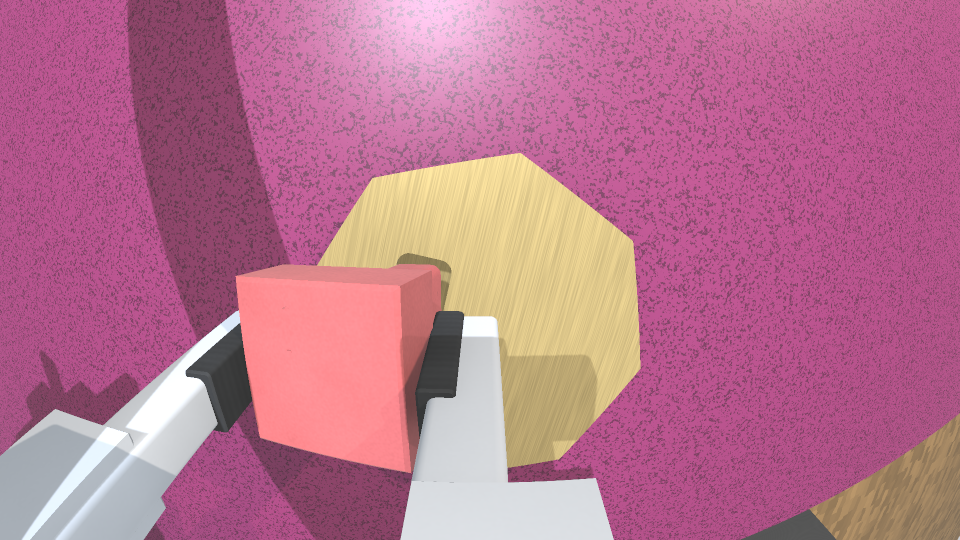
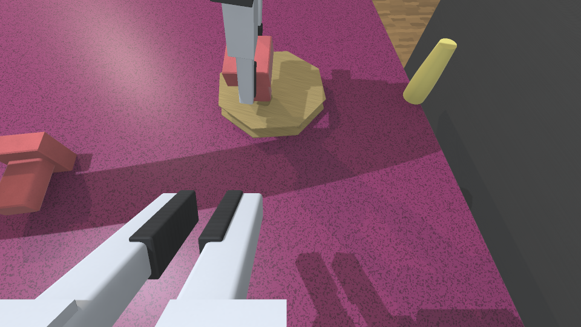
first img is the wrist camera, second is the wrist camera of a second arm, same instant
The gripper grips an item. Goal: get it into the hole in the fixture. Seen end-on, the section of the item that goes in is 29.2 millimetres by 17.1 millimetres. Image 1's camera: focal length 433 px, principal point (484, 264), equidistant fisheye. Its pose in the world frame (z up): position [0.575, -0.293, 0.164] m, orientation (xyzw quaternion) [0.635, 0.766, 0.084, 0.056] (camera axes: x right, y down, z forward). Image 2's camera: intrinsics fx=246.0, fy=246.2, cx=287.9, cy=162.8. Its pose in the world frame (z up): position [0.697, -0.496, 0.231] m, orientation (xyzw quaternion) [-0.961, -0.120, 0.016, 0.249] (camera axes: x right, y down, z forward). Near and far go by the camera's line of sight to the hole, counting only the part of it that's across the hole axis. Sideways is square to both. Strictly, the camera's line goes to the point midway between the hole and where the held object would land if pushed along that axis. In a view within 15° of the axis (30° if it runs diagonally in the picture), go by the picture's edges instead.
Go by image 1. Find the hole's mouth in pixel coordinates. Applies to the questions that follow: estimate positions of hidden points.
(417, 299)
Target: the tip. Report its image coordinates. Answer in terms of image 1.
(418, 305)
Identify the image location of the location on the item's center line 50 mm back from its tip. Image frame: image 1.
(350, 352)
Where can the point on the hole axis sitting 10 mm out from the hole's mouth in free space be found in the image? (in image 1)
(413, 308)
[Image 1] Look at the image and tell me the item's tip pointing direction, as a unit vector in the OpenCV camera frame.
[0.19, -0.14, 0.97]
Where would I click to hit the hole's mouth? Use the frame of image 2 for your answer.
(257, 97)
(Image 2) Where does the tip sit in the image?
(258, 95)
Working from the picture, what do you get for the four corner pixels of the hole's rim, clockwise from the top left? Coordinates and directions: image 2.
(248, 88), (273, 94), (268, 107), (241, 100)
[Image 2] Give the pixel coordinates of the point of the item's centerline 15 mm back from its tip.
(256, 87)
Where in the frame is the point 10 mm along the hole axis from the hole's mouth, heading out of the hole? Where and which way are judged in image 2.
(257, 91)
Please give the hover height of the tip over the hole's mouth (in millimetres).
3.4 mm
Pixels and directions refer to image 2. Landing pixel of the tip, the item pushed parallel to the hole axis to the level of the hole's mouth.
(258, 97)
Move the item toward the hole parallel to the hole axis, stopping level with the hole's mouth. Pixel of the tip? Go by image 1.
(419, 302)
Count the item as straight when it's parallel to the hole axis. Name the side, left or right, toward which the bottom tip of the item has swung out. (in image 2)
right
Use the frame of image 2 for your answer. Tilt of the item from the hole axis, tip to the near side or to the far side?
Far side
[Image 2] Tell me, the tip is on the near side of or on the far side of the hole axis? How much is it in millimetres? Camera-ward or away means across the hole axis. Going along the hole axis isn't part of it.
Far side, 0.6 mm
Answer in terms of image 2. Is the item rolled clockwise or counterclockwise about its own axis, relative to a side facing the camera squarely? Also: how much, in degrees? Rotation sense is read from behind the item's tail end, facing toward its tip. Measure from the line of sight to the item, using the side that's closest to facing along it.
Clockwise, 19°
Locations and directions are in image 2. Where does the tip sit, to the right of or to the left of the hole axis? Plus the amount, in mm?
Right, 1.2 mm
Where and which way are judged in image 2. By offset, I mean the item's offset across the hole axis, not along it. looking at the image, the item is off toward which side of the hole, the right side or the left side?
the right side
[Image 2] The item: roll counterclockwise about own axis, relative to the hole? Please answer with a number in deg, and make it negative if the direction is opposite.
+14
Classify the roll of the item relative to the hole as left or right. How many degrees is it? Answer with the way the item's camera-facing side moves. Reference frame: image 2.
Right, 14°
